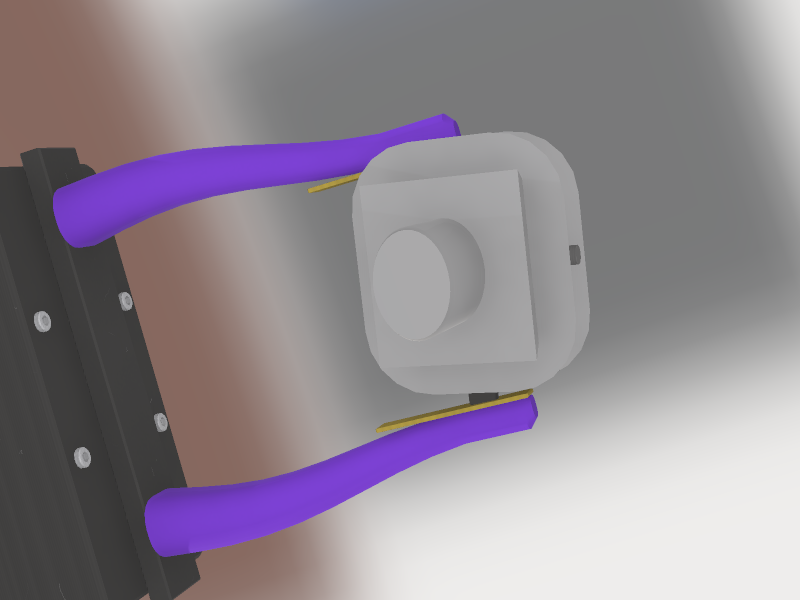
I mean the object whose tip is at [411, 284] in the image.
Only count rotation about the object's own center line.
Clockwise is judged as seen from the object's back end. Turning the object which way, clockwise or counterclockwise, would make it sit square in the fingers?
Clockwise
